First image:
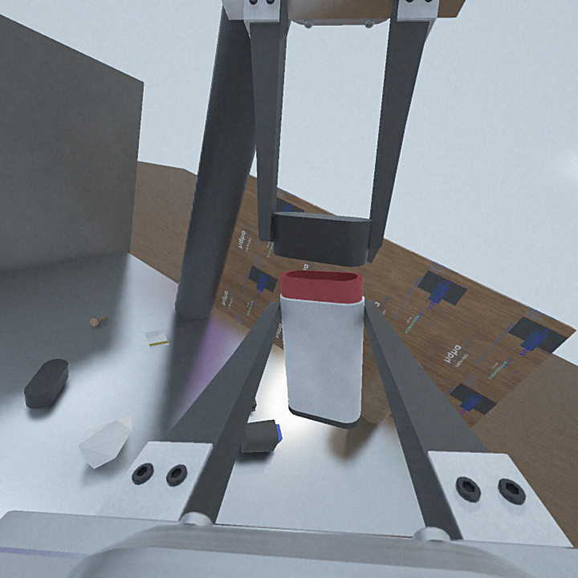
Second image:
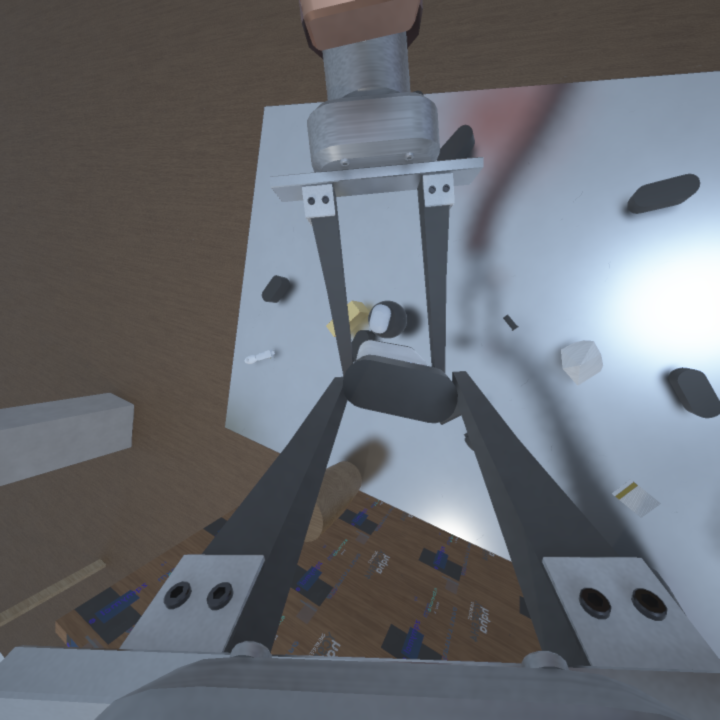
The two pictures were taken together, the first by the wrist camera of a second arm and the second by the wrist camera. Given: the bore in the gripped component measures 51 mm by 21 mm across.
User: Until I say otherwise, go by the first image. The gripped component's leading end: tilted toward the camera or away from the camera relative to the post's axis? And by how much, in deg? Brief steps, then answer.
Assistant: If it were straight, the gripped component would be seen about 79° from end-on
It's seen about 76° from end-on
Its tail end leans 79 - 76 = 3° toward the camera, so its leading end points away from the camera
Answer: Away, 3°
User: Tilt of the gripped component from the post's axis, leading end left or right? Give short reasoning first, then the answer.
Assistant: Leading end at (318,256)
20 mm back along its center line: (320,220)
If it were straight, that would be at (317,220)
The difference has a component of 3.6 px right
At about 1.86 px/mm, that's 3.6 / 1.86 = 1.9 mm
Its tail end leans asin(1.9 / 20) = 5° that way, so its leading end points left
Answer: Left
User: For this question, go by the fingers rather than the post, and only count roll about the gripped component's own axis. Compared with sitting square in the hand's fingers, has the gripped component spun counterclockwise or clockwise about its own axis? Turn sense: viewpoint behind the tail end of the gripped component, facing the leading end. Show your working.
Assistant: Across its leading end, its midline runs from (276,250) to (365,263)
Square in the fingers, that would run from (272,253) to (365,260)
So it's rolled about 15° clockwise
Answer: Clockwise
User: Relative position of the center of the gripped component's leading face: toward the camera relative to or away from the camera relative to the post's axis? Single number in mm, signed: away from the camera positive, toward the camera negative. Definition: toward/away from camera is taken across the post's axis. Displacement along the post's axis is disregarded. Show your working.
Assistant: The first image: leading end at (318,256), post at (320,275)
The second image: leading end at (399,382), post at (397,382)
Let g be the gap along the axis, d the offset away from the first image's camera, and s the offset to the right in the first image
s ≈ -0.9 mm
In the first image it looks 10.3 mm out along the axis: 0.97 g + 0.26 d = 10.3
In the second image it looks 0.5 mm out along the axis: 0.25 g + 0.95 d - 0.2 s = 0.5
Solving: g = 11.3 mm, d = -2.6 mm
Answer: -2.6
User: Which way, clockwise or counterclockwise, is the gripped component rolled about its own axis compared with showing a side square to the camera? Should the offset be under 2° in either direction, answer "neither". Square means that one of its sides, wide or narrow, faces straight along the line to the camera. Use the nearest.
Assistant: Clockwise
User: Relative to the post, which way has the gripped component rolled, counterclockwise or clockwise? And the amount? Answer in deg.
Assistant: Clockwise, 1°
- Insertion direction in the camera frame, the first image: [0.04, 0.95, 0.30]
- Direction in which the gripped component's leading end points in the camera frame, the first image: [-0.05, 0.93, 0.36]
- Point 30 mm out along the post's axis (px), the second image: (402,397)
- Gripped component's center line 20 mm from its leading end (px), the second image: (399,390)
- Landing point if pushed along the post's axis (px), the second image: (398,377)
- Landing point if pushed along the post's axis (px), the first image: (318,276)
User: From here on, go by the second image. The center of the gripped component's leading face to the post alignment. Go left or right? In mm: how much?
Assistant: Left, 0.6 mm
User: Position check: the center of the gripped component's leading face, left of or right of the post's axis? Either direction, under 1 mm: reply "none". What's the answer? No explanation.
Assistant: none
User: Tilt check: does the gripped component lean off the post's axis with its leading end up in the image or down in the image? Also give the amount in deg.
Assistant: Down, 3°
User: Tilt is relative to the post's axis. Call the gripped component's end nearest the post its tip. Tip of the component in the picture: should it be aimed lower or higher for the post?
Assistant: higher
